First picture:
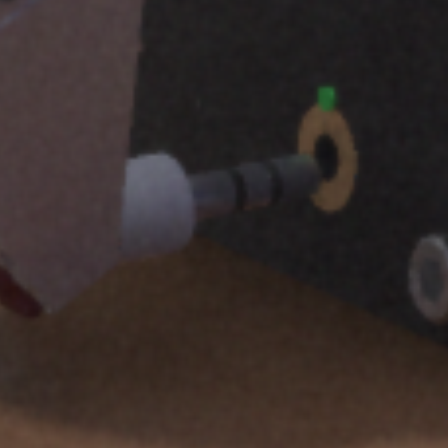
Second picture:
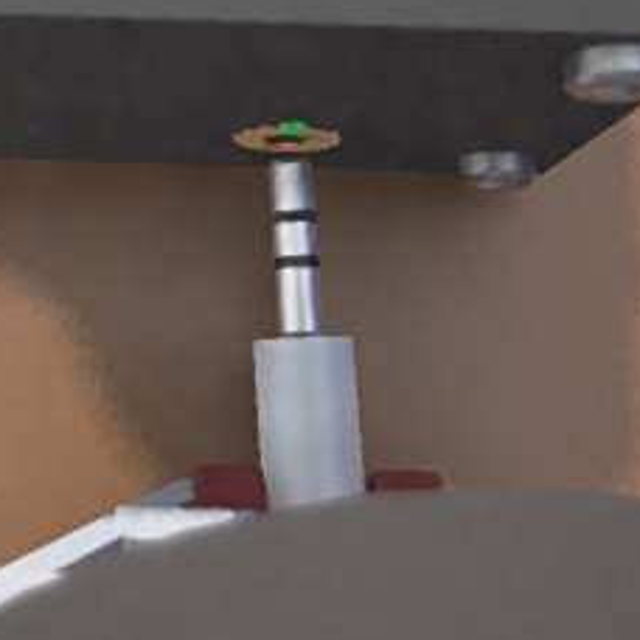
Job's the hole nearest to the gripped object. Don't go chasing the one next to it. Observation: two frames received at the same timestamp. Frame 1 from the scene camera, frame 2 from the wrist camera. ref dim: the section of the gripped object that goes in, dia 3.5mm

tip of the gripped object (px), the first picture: [313, 173]
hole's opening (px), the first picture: [326, 157]
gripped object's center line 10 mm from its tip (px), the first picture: [209, 194]
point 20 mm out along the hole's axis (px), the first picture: [106, 180]
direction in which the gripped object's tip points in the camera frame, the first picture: [0.82, -0.11, 0.56]
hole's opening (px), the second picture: [287, 139]
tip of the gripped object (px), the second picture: [289, 160]
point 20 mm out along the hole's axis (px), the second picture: [288, 399]
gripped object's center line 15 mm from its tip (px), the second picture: [303, 352]
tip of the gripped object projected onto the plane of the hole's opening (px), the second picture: [289, 142]
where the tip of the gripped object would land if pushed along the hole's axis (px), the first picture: [328, 172]
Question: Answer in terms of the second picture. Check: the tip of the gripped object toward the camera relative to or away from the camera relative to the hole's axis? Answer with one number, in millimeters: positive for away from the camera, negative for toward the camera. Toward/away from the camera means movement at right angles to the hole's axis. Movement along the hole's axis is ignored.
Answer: 1.2
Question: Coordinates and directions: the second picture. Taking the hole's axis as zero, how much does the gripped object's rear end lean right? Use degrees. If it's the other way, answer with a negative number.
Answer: 4
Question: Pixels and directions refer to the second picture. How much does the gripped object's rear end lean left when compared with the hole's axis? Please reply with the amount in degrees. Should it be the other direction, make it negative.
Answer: -4
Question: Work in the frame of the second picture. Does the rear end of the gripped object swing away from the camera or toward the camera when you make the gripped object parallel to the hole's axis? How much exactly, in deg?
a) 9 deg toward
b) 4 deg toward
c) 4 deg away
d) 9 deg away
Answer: b
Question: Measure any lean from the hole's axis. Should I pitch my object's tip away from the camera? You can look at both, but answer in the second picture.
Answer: Yes.
